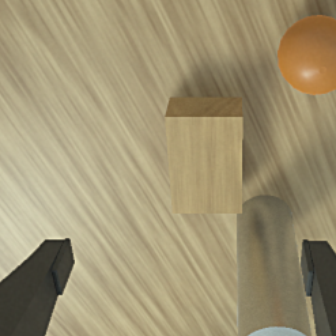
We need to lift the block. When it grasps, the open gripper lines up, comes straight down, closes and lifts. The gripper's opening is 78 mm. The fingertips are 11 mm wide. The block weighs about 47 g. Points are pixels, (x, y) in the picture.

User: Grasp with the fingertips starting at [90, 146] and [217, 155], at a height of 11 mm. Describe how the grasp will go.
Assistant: A finger hits the block on the way in.
